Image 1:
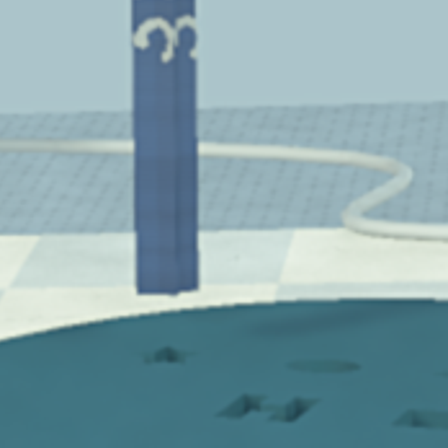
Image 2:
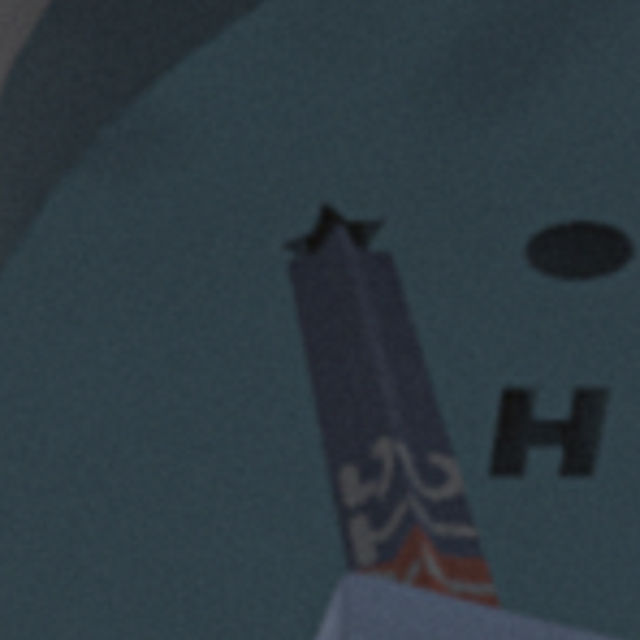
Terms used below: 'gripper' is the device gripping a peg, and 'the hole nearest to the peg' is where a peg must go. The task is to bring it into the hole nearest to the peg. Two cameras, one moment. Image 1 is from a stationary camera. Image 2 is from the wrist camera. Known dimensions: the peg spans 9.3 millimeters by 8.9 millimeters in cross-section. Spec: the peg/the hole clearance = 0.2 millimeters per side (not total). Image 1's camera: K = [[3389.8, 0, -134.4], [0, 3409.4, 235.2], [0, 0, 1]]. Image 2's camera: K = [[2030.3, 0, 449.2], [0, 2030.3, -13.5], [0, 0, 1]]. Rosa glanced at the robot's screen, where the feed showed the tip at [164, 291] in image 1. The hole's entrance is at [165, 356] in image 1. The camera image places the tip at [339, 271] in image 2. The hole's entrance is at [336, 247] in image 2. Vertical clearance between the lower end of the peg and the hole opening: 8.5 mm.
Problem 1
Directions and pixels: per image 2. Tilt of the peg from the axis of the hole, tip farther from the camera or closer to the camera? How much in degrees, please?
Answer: Farther, 5°
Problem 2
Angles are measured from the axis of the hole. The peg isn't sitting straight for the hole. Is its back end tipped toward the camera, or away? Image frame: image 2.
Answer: Toward
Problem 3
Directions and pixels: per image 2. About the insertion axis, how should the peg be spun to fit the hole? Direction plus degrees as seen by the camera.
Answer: CCW 12°
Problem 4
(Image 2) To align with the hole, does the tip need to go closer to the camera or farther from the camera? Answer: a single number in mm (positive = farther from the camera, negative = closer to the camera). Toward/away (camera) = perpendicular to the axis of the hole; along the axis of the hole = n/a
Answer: 2.9
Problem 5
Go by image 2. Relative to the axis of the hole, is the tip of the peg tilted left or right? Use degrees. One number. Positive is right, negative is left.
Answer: -1
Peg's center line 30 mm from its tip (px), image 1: [161, 76]
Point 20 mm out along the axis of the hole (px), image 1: [158, 215]
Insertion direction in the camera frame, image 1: [0.07, 0.97, 0.22]
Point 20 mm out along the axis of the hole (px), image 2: [362, 376]
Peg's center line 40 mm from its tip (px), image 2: [406, 540]
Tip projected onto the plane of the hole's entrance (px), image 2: [329, 221]
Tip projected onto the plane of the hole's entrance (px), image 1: [167, 350]
